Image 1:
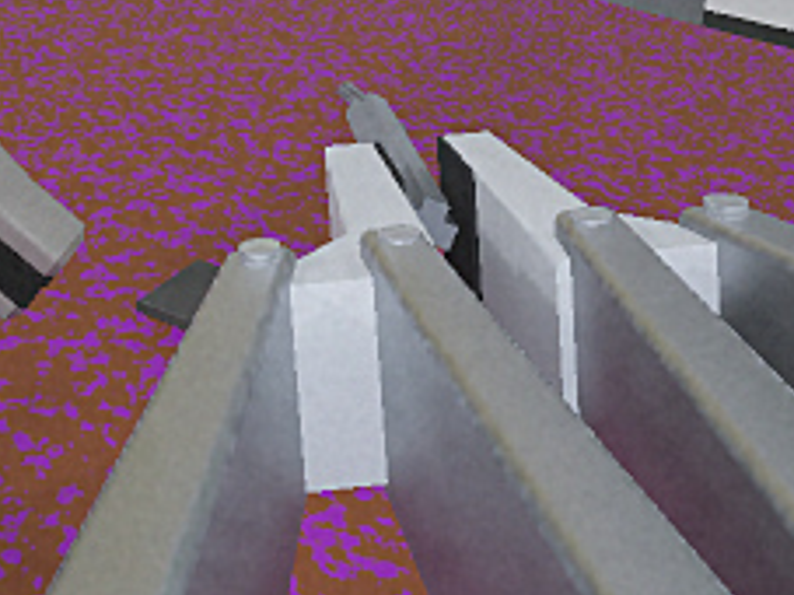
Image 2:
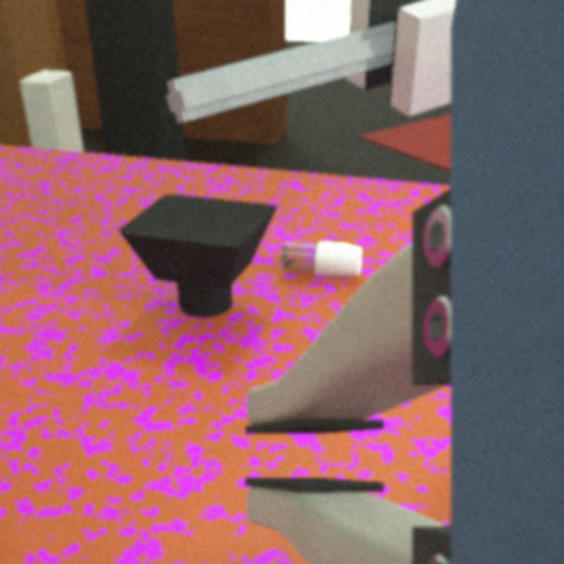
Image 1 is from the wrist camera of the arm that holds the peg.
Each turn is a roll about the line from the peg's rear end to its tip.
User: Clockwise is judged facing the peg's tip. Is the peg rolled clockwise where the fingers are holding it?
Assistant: No

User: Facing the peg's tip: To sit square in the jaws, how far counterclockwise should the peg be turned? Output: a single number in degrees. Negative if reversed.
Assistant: -27

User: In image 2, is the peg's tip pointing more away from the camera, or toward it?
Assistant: Toward

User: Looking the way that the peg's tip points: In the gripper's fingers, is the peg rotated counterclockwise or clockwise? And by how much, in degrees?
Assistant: Clockwise, 27°

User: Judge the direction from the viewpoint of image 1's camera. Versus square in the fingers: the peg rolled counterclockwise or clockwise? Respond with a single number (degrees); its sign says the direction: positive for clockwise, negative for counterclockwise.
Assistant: +27
